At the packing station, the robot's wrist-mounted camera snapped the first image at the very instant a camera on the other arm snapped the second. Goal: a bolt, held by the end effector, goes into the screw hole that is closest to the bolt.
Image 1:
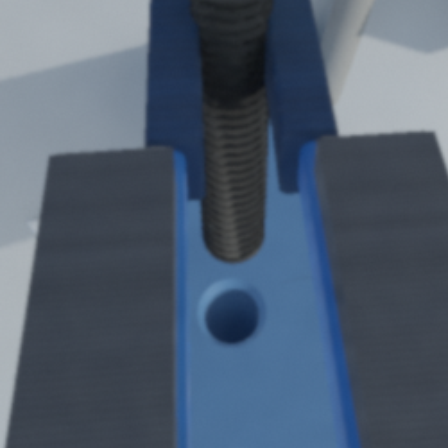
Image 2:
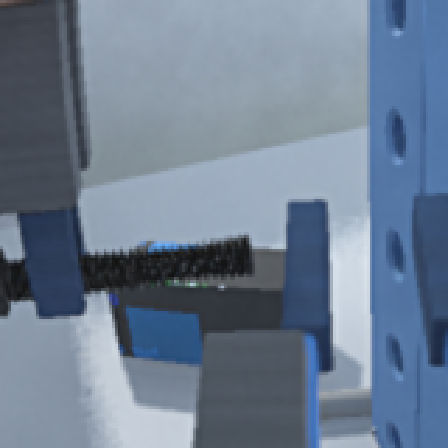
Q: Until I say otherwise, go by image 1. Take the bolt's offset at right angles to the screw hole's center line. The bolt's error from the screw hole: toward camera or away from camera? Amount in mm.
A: Toward camera, 5.8 mm.
